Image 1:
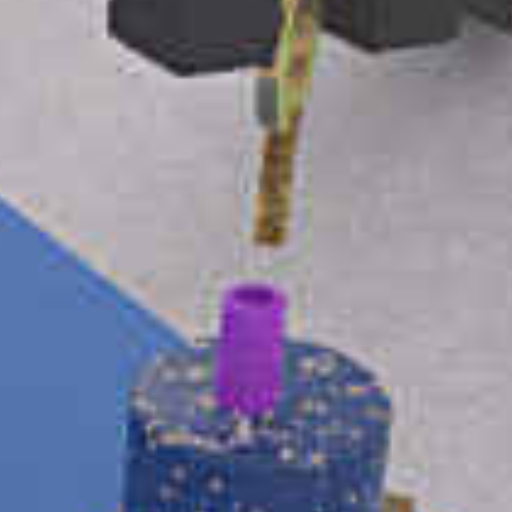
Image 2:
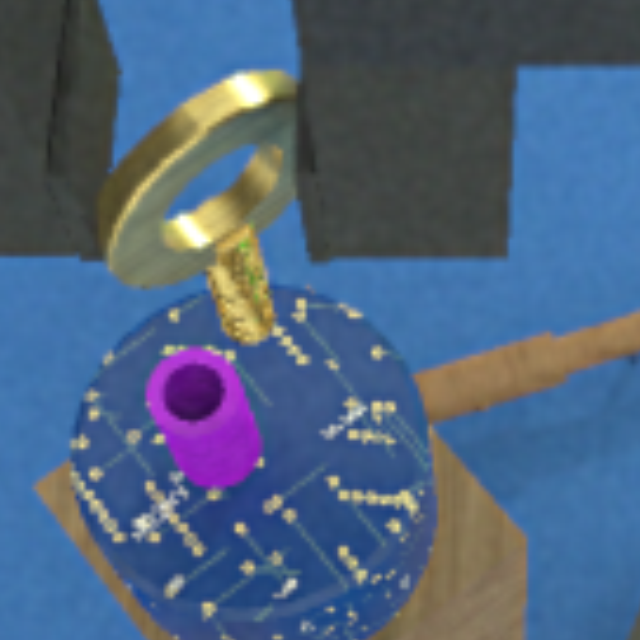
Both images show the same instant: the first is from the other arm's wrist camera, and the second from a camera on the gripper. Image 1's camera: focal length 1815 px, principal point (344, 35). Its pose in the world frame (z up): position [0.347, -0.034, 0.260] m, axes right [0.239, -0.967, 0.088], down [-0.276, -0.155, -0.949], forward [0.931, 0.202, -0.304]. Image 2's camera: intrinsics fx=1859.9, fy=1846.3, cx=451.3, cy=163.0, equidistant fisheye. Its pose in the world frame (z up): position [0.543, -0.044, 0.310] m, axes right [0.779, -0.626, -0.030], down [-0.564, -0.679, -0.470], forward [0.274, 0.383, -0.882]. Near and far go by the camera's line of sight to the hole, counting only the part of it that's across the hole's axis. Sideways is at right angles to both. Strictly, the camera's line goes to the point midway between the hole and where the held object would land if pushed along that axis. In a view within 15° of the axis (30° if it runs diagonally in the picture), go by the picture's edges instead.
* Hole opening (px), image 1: (254, 296)
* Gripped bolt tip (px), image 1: (268, 241)
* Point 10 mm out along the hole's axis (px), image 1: (260, 228)
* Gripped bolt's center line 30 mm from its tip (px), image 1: (291, 33)
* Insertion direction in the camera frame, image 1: [-0.09, 0.95, 0.30]
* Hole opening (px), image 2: (193, 392)
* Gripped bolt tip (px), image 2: (248, 319)
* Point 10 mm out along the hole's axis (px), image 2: (175, 351)
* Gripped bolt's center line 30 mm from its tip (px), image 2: (206, 166)
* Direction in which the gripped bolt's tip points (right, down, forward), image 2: [0.01, 0.46, 0.89]
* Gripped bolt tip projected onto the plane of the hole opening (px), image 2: (255, 340)
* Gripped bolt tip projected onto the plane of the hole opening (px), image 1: (266, 273)
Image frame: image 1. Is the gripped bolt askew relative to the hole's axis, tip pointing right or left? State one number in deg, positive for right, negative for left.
-1
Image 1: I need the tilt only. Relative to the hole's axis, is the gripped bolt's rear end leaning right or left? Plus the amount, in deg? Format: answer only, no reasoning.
Right, 1°
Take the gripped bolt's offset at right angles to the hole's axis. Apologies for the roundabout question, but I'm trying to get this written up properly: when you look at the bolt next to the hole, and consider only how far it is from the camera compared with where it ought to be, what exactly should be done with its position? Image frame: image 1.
Move it closer to the camera
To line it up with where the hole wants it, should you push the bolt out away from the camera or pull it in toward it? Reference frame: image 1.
Pull in
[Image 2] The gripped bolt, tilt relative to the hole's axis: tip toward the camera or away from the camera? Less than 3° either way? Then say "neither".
neither
